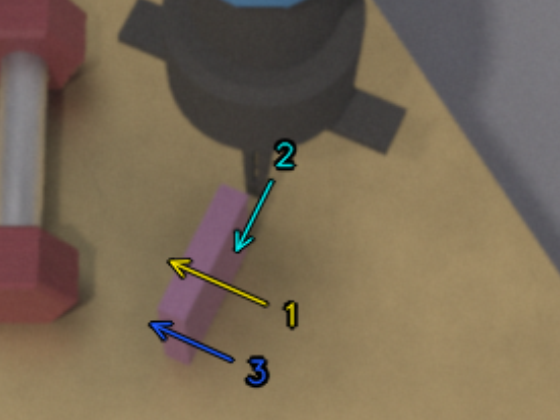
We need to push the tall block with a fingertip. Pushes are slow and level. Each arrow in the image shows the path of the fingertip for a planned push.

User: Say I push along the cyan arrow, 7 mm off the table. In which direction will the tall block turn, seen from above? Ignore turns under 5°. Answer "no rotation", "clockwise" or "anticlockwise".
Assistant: no rotation
